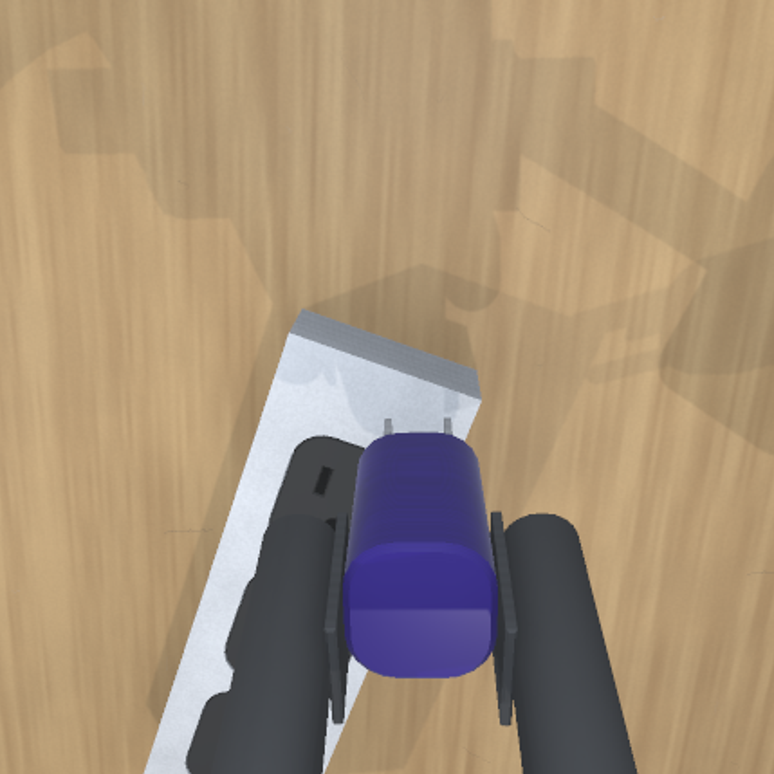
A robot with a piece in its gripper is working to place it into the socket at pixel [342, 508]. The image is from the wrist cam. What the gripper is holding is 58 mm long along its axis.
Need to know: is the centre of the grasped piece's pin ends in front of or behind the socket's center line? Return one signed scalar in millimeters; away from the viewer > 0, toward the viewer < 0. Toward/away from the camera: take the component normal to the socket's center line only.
-20.7
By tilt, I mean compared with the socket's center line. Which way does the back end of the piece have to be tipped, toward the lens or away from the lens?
Toward the lens
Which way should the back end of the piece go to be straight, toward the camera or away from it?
Toward the camera, by 2°.
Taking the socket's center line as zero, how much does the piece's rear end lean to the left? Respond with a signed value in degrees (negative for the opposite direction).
-1
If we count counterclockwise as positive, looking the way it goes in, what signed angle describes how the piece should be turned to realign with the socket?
-21°
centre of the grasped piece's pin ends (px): (418, 451)
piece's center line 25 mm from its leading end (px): (418, 509)
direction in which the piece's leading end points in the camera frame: [0.05, -0.37, 0.93]
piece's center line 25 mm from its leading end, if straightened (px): (416, 504)
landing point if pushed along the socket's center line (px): (418, 436)
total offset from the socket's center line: 25.9 mm
